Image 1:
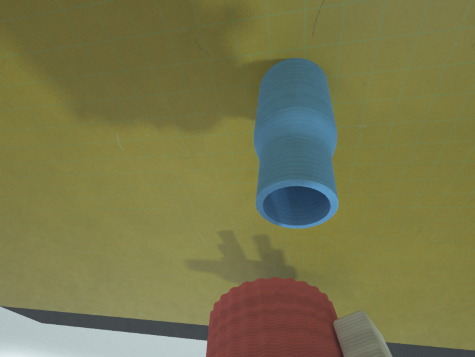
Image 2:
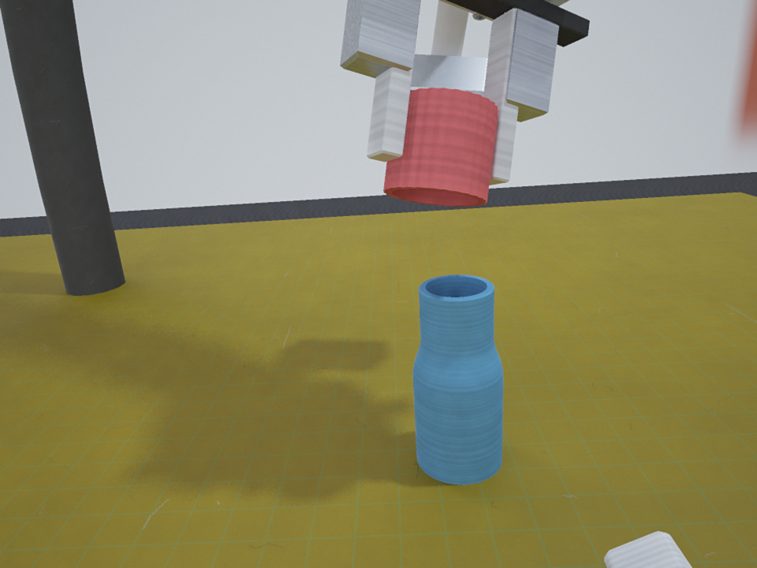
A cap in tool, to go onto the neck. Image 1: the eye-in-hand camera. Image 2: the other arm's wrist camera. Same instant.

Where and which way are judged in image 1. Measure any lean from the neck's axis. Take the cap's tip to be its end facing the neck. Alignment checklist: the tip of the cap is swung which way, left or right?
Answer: left

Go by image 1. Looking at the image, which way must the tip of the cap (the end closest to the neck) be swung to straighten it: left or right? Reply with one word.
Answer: right

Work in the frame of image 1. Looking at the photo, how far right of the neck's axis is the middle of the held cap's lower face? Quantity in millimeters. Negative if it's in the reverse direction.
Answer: -7

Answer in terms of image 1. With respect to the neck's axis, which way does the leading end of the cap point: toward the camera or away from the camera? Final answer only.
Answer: Away

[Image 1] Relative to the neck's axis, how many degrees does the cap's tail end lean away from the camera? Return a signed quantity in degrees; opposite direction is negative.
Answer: -19.6

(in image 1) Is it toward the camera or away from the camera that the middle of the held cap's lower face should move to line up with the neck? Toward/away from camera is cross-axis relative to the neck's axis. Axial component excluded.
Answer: Toward
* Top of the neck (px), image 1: (295, 207)
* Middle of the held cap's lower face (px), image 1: (271, 321)
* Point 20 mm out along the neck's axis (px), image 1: (297, 268)
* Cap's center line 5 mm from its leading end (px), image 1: (274, 340)
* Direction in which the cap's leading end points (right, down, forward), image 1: [0.00, -0.47, 0.88]
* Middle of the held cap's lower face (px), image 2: (434, 197)
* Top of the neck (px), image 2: (456, 286)
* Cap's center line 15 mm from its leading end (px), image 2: (440, 149)
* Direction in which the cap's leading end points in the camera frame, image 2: [-0.12, 0.99, 0.01]
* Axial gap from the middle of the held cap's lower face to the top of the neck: 32 mm
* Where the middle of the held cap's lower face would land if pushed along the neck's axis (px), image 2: (437, 293)
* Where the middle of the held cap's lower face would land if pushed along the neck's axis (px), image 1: (275, 217)

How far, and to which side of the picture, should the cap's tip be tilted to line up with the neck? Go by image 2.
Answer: 8.2° to the right
